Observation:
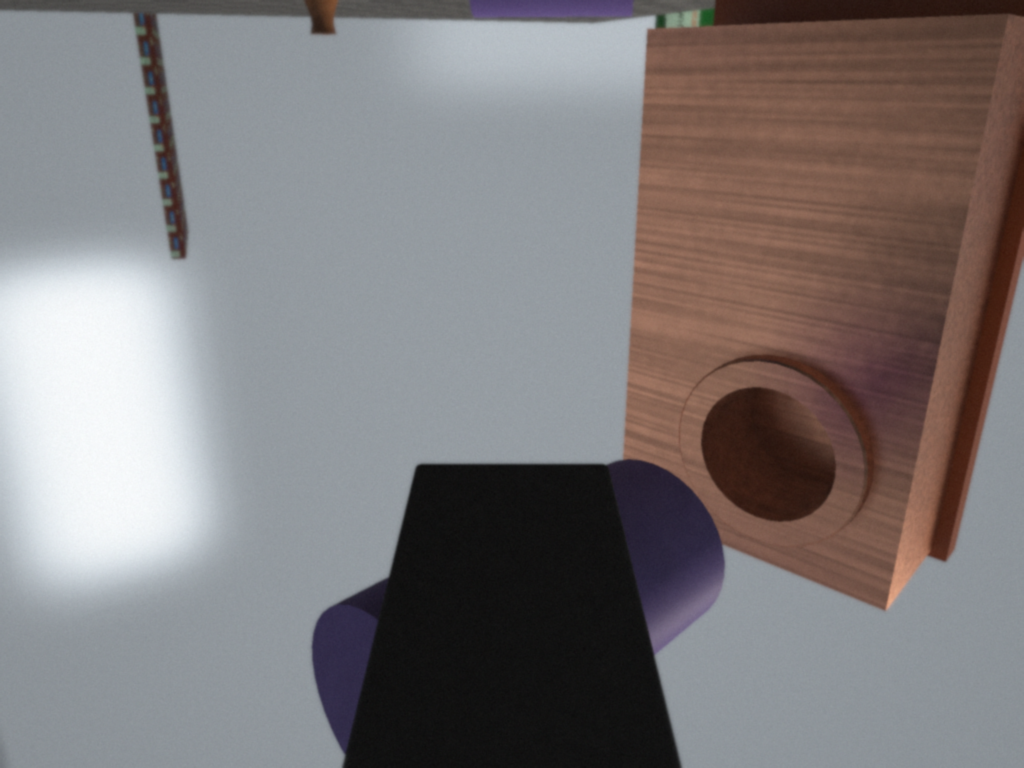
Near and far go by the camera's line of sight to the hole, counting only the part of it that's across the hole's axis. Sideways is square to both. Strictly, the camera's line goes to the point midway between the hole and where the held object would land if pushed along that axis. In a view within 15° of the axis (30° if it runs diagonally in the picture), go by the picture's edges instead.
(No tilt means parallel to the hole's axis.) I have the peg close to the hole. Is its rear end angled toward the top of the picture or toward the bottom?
Top

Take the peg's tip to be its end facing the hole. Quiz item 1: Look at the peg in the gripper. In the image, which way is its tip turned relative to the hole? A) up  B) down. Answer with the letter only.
B
